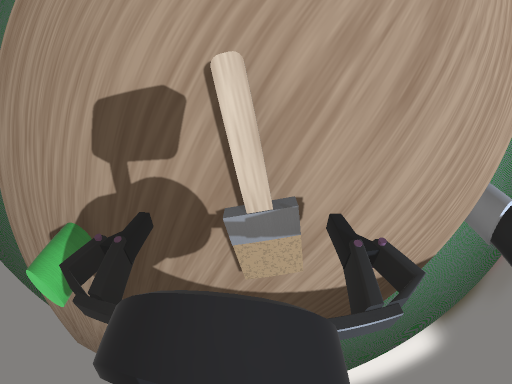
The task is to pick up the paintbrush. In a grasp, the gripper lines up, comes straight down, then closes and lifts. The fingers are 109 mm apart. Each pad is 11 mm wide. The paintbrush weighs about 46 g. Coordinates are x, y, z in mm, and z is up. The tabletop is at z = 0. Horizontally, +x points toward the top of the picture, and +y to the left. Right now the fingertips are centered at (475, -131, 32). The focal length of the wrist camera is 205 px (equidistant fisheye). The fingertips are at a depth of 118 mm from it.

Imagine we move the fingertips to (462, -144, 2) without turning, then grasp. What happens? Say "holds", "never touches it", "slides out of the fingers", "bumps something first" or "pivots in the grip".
holds
